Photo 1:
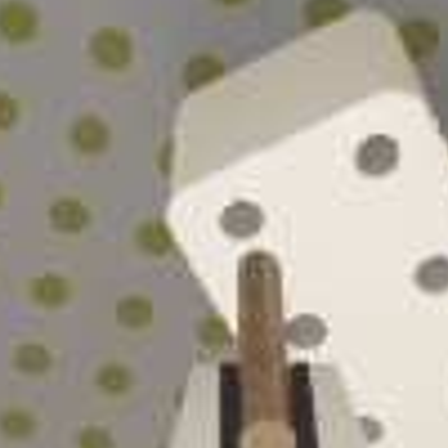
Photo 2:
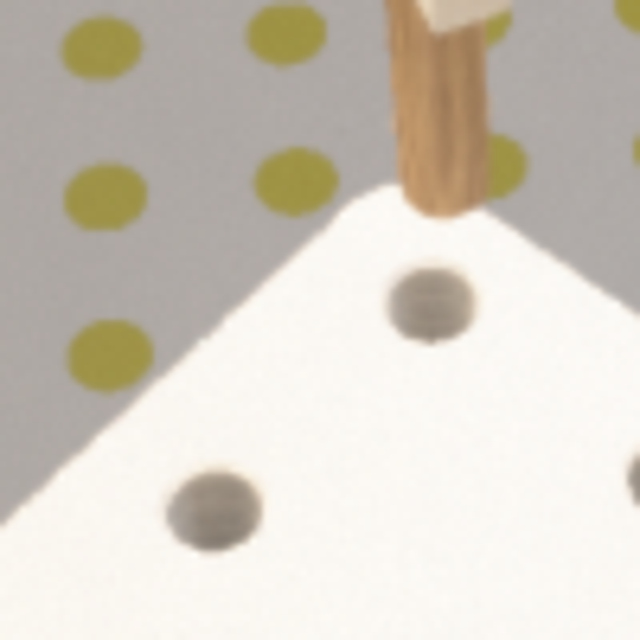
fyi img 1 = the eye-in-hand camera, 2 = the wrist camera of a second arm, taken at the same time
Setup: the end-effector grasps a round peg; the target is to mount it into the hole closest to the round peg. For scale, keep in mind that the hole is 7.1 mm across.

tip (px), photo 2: (445, 182)
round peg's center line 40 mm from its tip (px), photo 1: (267, 431)
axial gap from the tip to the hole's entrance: 1.8 cm
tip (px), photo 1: (258, 269)
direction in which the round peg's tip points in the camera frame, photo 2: [0.03, 0.53, 0.85]
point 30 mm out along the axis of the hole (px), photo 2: (415, 52)
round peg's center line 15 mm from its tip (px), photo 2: (437, 49)
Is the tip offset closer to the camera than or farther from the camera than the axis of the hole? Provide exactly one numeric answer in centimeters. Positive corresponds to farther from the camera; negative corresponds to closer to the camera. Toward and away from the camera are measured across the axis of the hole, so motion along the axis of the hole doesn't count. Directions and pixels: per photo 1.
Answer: -0.1
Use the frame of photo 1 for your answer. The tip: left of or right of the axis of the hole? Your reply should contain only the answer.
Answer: right
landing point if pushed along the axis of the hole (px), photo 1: (255, 216)
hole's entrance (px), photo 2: (431, 301)
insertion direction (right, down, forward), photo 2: [0.03, 0.53, 0.85]
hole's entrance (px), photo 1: (241, 221)
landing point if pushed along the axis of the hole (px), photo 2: (452, 321)
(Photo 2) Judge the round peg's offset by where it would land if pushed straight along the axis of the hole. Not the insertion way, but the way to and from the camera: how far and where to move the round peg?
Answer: 2 mm farther from the camera
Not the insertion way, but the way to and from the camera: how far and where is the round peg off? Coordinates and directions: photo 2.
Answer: 2 mm too close to the camera
